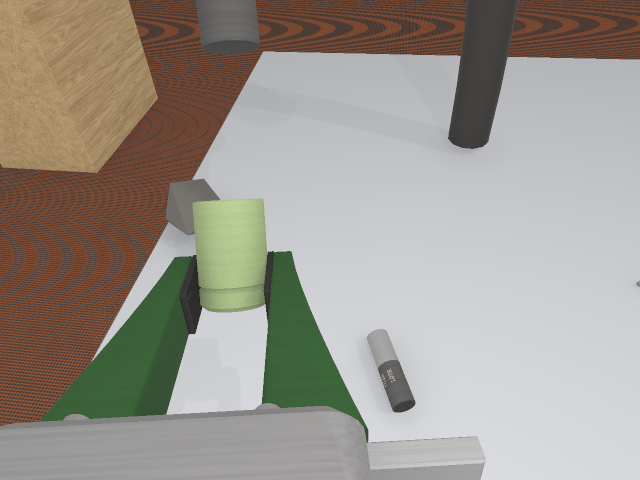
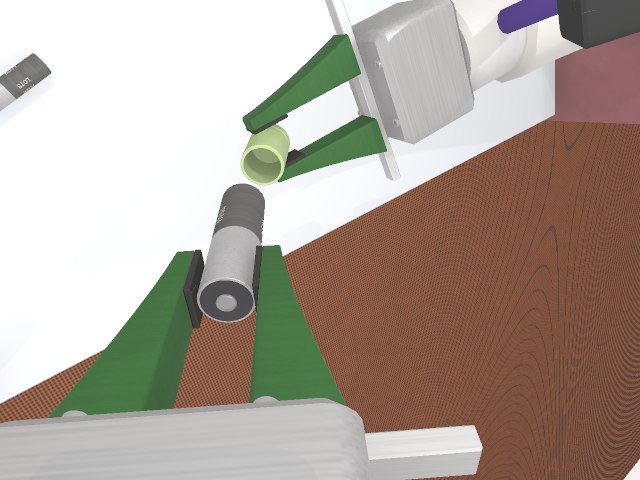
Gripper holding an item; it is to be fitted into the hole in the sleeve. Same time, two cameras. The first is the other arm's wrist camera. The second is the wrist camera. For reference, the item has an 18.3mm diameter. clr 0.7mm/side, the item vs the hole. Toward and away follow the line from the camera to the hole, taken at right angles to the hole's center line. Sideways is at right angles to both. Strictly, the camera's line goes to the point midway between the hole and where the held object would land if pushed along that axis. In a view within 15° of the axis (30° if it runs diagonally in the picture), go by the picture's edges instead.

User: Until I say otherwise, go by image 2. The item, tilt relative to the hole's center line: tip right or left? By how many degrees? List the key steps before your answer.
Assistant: Tip at (243, 202)
50 mm back along its center line: (231, 272)
If it were straight, that would be at (217, 273)
The difference has a component of 12.6 px right
At about 3.0 px/mm, that's 12.6 / 3.0 = 4.2 mm
Its rear end leans asin(4.2 / 50) = 5° that way, so its tip points left
Answer: Left, 5 deg

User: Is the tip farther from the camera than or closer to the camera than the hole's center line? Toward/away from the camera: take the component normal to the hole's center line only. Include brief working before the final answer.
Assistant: Image 2: tip at (243, 202), hole at (262, 165)
Image 1: tip at (231, 48), hole at (228, 200)
Let g be the gap along the axis, d the offset away from image 2's camera, and s the offset to the right in image 2
s ≈ -2.5 mm
In image 2 it looks 17.3 mm out along the axis: 0.44 g + 0.9 d + 0.01 s = 17.3
In image 1 it looks 47.7 mm out along the axis: 1.0 g - 0.01 d + 0.01 s = 47.7
Solving: g = 47.7 mm, d = -4.1 mm
Answer: Closer

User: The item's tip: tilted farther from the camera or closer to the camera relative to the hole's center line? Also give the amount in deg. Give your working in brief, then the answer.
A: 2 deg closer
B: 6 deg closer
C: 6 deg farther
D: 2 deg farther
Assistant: Tip at (243, 202)
50 mm back along its center line: (231, 272)
If it were straight, that would be at (217, 273)
The difference has a component of 4.8 px closer to the camera
At about 2.29 px/mm, that's 4.8 / 2.29 = 2.1 mm
Its rear end leans asin(2.1 / 50) = 2° that way, so its tip points farther from the camera
Answer: D
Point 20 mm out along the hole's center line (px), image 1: (223, 138)
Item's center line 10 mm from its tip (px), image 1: (227, 14)
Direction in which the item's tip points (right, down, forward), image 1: [0.08, 0.98, 0.17]
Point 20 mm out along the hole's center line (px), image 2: (256, 183)
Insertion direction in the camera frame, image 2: [0.04, -0.55, 0.83]
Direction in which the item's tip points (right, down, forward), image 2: [-0.06, -0.54, 0.84]
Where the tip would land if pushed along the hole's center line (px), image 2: (259, 157)
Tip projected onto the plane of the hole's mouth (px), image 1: (242, 199)
